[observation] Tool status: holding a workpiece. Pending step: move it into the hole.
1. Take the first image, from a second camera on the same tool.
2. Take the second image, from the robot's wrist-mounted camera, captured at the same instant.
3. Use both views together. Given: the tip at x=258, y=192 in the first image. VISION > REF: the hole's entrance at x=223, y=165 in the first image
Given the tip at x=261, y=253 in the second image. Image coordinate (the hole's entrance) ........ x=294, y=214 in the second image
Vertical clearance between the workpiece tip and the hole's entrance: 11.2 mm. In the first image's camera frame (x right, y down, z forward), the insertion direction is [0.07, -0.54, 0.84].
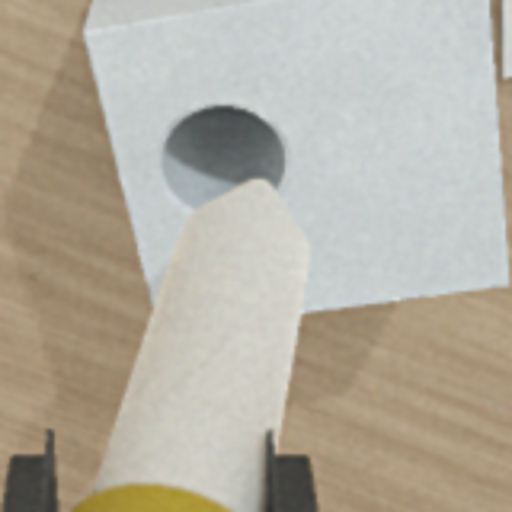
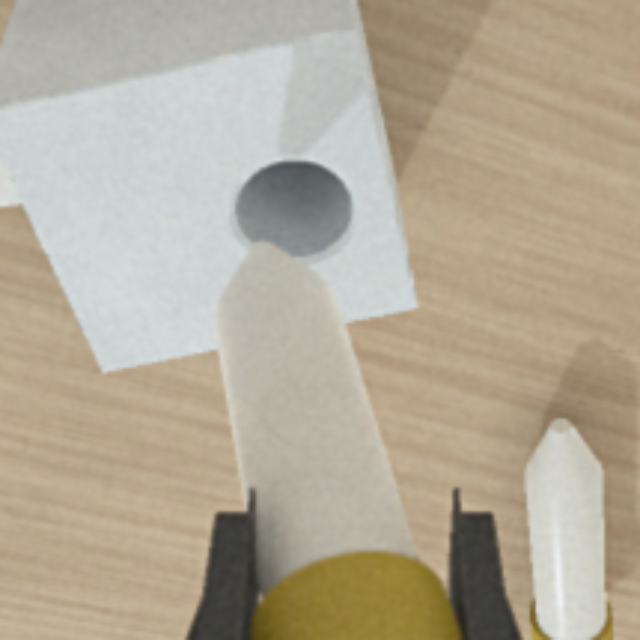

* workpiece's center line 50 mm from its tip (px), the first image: x=212, y=371
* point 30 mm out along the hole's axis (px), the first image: x=218, y=251
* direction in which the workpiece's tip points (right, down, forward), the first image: [0.19, -0.57, 0.80]
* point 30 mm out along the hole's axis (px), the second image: x=299, y=312
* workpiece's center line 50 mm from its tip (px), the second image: x=304, y=432
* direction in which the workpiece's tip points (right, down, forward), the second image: [-0.19, -0.61, 0.77]
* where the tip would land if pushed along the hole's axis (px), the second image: x=261, y=219
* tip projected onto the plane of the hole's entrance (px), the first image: x=258, y=162
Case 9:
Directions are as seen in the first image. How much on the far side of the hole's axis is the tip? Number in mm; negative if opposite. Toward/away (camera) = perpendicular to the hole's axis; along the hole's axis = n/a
-1
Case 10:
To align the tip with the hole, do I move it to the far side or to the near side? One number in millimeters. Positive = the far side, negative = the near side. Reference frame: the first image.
1
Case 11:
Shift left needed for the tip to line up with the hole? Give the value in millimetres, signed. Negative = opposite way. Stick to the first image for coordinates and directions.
6
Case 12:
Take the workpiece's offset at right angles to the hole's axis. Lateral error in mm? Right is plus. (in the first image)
6 mm
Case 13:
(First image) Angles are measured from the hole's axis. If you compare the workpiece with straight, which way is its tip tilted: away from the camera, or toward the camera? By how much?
Toward the camera, 3 degrees
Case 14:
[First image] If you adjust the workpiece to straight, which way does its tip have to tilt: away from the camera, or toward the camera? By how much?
Away from the camera, 3 degrees
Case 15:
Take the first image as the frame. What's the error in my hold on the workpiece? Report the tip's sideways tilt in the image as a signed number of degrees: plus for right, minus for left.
7°
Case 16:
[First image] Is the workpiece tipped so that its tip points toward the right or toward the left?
Its tip points toward the right.
